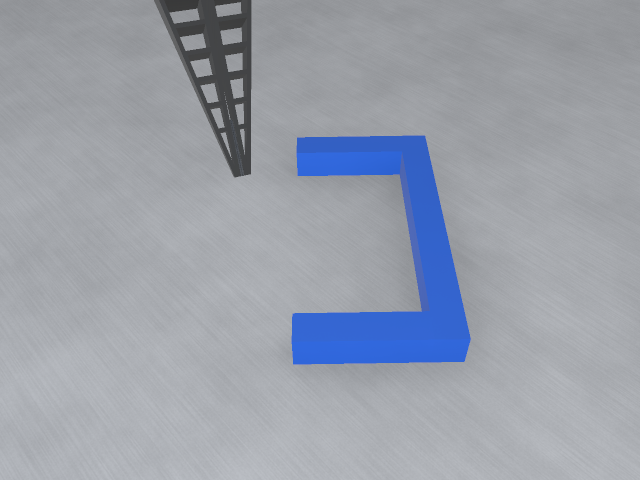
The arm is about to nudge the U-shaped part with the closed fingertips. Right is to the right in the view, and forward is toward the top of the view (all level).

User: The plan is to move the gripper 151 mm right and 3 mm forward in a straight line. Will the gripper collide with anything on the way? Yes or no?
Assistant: No
